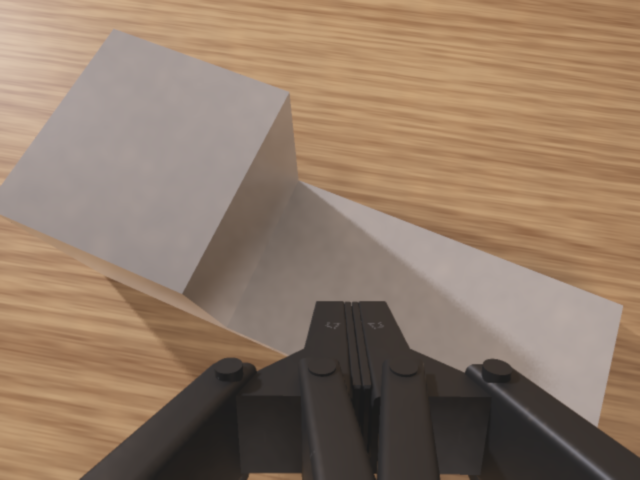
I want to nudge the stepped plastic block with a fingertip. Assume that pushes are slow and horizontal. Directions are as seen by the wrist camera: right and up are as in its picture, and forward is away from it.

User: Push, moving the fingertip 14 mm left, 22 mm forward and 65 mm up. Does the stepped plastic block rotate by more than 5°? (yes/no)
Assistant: no

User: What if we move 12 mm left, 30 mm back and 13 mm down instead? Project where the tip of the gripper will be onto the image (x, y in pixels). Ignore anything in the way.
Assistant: (292, 443)

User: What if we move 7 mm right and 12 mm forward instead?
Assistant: (375, 322)
